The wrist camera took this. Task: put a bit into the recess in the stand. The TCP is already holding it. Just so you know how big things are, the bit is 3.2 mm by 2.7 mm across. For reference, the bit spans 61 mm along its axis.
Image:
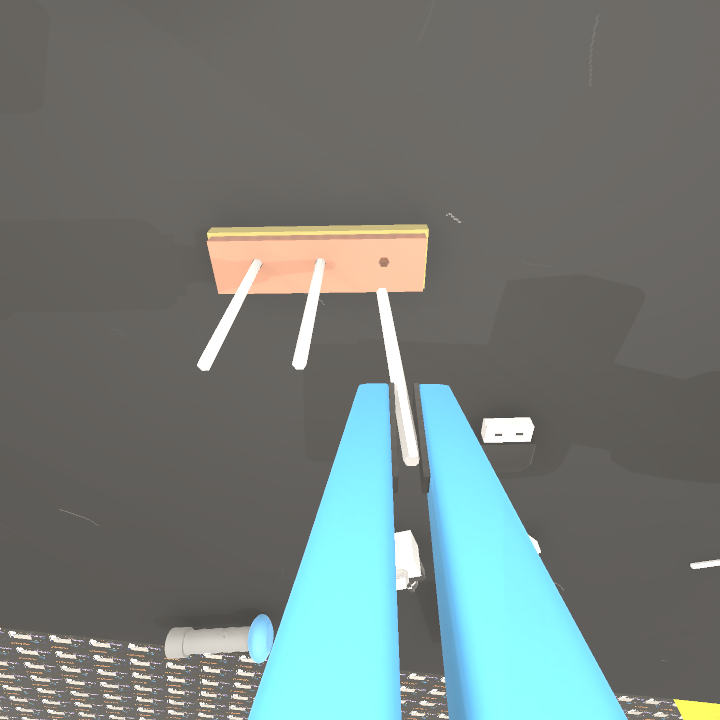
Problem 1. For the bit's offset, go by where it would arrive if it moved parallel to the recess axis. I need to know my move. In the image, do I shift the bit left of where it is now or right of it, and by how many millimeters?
Right of it, 1 mm
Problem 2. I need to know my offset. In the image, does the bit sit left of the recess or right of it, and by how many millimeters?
Left of it, 1 mm
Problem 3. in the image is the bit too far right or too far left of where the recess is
too far left
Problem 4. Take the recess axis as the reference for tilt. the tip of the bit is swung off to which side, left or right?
left
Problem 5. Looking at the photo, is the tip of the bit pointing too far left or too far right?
It's pointing too far left.
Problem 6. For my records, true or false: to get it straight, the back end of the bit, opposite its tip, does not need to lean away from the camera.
True
